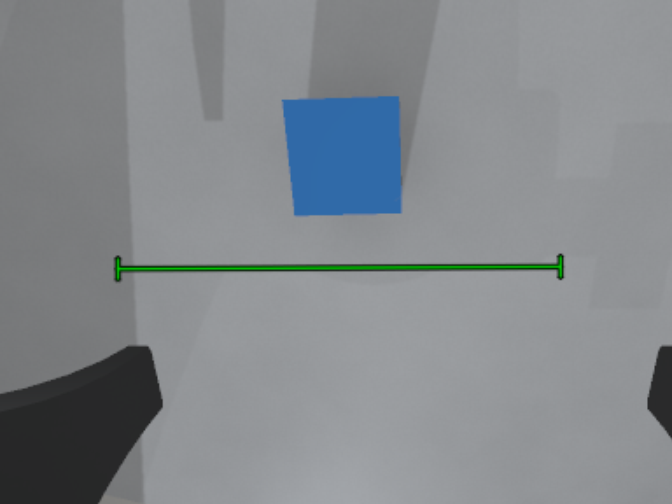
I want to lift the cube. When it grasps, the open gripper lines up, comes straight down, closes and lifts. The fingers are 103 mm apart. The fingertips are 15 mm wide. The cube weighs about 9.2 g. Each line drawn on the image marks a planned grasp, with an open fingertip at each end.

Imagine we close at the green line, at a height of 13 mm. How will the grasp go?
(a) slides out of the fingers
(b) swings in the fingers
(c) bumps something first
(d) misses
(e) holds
d
